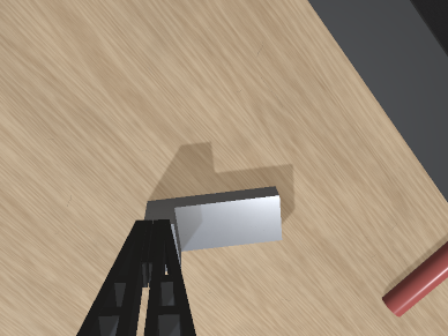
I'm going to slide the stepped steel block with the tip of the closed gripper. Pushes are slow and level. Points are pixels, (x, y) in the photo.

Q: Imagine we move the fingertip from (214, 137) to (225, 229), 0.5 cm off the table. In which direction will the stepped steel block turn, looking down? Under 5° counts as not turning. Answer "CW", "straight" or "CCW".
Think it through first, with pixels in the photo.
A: In the photo, it goes mostly down.
The center of mass is at (202, 225). Projected to the push's height, it's at (202, 220).
The push's line passes right of the center of mass.
Pushing down, right of the center of mass, turns it clockwise.
Answer: CW
